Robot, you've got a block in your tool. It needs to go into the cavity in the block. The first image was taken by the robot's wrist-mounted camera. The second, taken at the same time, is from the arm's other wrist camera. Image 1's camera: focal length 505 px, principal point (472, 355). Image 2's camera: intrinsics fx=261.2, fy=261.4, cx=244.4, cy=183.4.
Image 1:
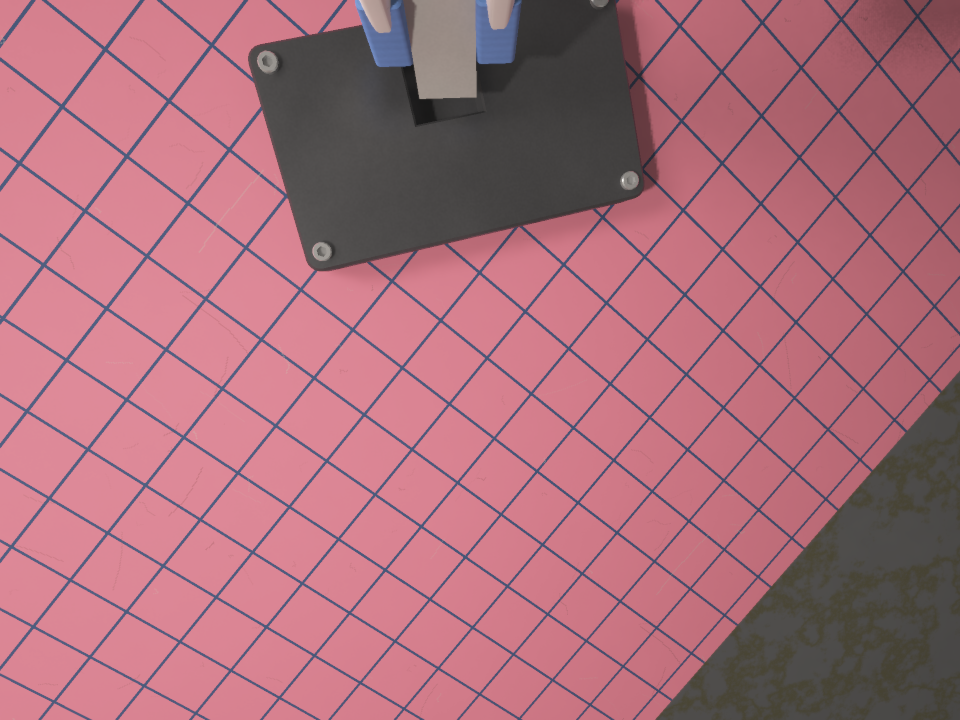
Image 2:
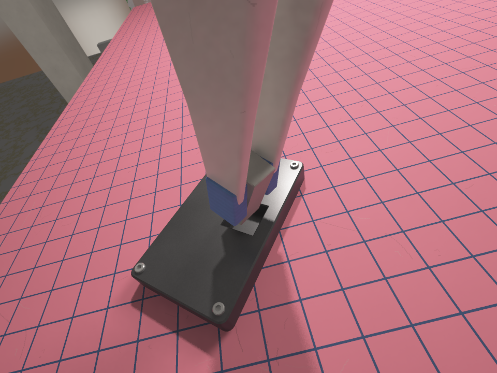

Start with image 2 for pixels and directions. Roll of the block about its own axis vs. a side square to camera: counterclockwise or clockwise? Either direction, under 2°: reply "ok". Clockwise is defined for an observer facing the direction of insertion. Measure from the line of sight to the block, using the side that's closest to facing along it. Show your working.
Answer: Across its bottom, its midline runs from (230, 199) to (249, 216)
Square to the camera, that would run from (227, 204) to (252, 212)
So it's rolled about 27° clockwise
Final answer: Clockwise
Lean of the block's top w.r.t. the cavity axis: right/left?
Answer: Right
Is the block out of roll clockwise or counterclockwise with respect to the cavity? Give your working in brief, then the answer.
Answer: Across its bottom, its midline runs from (230, 199) to (249, 216)
Matched to the cavity, that would run from (228, 201) to (251, 214)
So it's rolled about 13° clockwise
Final answer: Clockwise
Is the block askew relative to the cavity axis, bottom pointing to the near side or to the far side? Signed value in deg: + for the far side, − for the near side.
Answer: 15
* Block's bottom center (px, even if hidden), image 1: (447, 75)
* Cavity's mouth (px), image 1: (442, 80)
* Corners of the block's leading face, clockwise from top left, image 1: (421, 53), (473, 51), (474, 97), (421, 98)
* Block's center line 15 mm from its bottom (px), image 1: (443, 28)
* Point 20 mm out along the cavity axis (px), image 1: (448, 50)
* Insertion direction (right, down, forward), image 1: [-0.13, -0.16, 0.98]
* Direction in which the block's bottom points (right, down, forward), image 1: [0.02, 0.22, 0.97]
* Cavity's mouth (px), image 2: (244, 215)
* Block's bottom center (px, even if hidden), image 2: (239, 208)
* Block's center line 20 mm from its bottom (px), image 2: (245, 188)
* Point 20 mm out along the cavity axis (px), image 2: (236, 192)
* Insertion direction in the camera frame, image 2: [0.22, 0.67, 0.71]
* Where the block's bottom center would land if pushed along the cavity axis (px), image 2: (242, 215)
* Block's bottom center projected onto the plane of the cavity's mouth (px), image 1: (445, 84)
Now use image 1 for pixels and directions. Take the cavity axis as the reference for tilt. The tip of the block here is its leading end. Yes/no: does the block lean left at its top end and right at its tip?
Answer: yes
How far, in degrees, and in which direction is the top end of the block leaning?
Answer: 13° to the left
